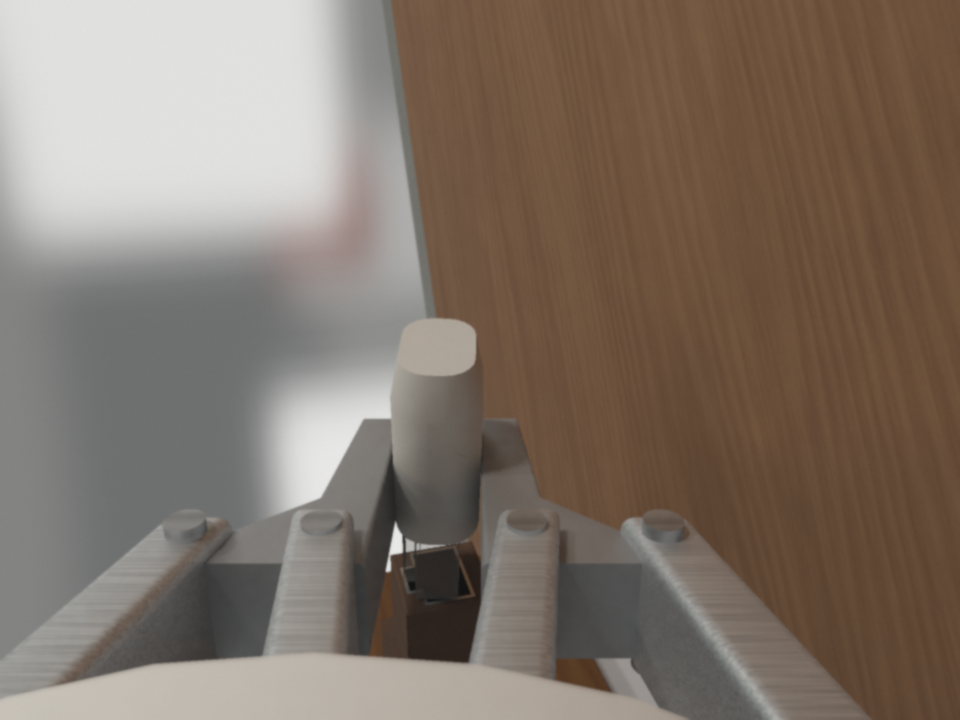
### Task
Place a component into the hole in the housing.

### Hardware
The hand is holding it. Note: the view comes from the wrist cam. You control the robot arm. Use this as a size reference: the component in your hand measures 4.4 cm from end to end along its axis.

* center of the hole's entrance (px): (441, 574)
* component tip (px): (438, 570)
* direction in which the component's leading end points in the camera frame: [-0.03, 0.82, 0.56]
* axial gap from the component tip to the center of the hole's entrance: 1.2 mm
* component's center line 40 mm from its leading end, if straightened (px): (434, 346)
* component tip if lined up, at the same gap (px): (441, 568)
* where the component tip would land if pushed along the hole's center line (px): (438, 576)

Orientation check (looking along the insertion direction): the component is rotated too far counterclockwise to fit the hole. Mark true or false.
False

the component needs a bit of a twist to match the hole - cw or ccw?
ccw

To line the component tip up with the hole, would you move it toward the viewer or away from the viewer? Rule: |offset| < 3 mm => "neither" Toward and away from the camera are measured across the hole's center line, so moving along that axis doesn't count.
neither

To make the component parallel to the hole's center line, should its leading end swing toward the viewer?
yes

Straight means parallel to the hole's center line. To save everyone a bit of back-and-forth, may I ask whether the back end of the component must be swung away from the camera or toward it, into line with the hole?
Away

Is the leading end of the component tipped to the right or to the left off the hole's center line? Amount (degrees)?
left, 1°

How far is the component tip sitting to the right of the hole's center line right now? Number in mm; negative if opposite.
-0.4
